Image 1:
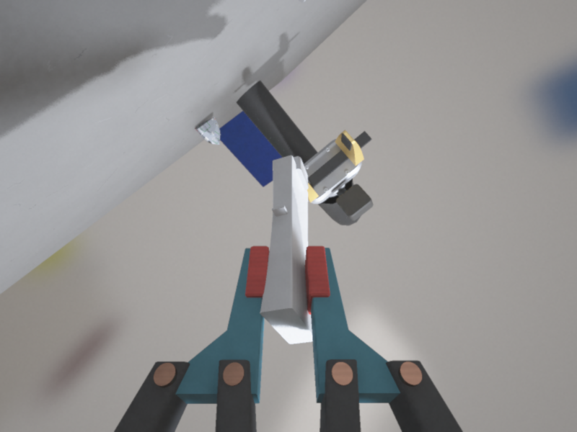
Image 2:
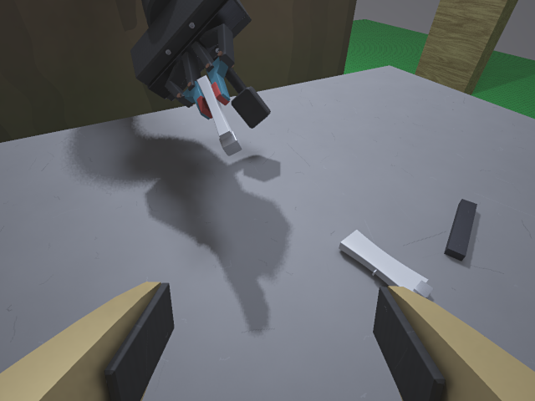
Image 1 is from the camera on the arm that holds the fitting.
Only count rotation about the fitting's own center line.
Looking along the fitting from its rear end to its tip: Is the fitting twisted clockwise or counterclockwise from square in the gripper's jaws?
counterclockwise
